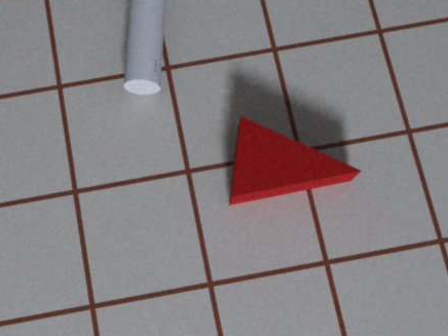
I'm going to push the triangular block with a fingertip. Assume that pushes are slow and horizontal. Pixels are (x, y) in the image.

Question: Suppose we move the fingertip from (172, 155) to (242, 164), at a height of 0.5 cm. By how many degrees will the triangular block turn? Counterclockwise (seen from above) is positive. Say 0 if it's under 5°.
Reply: 0
